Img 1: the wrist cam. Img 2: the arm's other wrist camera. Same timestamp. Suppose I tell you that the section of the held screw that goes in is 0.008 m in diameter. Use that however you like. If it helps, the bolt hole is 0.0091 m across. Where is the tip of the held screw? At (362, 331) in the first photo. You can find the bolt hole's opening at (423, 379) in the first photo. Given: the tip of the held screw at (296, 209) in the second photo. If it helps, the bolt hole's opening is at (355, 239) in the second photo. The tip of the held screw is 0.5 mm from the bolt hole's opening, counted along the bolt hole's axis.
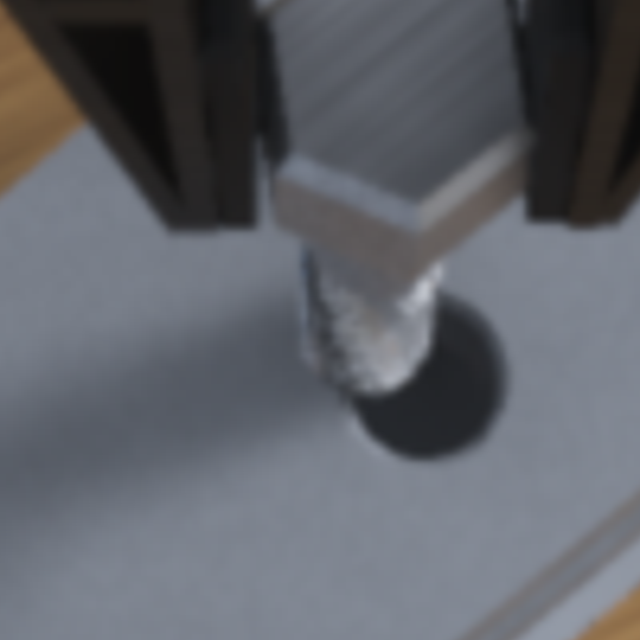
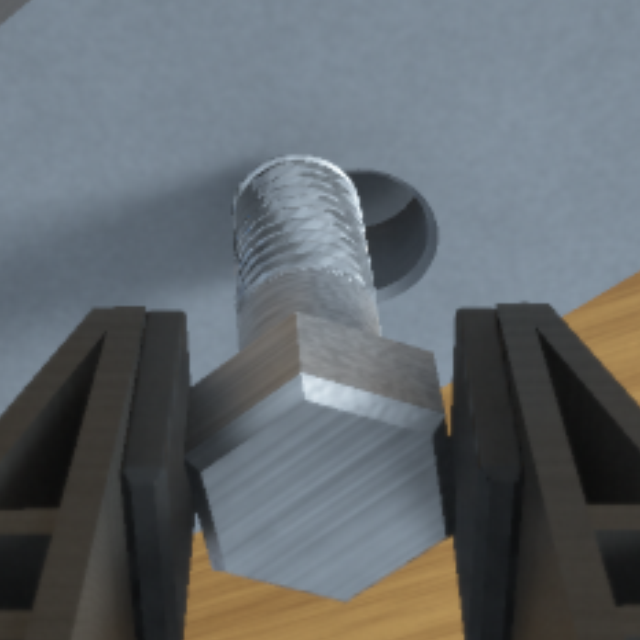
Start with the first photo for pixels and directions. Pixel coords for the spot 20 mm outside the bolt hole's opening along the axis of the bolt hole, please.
(436, 255)
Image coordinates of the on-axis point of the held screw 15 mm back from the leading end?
(379, 209)
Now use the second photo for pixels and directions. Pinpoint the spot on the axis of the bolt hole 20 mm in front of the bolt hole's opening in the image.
(363, 459)
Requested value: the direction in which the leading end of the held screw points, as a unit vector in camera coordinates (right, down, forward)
[-0.06, -0.64, 0.77]
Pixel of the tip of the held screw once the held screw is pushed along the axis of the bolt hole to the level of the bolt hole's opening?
(296, 204)
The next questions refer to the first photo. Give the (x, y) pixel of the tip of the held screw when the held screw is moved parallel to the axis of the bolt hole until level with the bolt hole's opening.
(362, 334)
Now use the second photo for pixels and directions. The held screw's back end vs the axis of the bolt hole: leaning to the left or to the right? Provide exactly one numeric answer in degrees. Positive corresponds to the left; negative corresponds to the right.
-3
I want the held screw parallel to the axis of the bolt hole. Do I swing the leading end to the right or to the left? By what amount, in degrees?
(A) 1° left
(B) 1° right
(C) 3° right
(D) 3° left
C
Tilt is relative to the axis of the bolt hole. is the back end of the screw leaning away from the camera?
no
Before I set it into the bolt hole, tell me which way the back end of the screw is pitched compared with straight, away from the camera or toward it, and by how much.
Toward the camera by 5°
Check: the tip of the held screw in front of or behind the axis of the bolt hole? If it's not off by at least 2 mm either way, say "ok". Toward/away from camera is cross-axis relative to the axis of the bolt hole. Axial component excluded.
in front
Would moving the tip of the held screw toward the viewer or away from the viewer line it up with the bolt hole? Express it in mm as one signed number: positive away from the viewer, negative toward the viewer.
3
